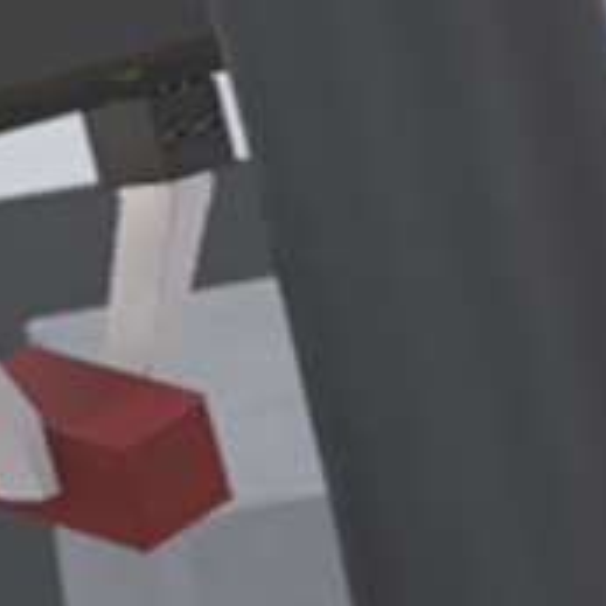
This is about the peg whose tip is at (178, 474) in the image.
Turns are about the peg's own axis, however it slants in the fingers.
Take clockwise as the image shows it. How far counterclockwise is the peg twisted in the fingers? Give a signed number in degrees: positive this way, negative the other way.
10
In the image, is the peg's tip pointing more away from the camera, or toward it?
toward
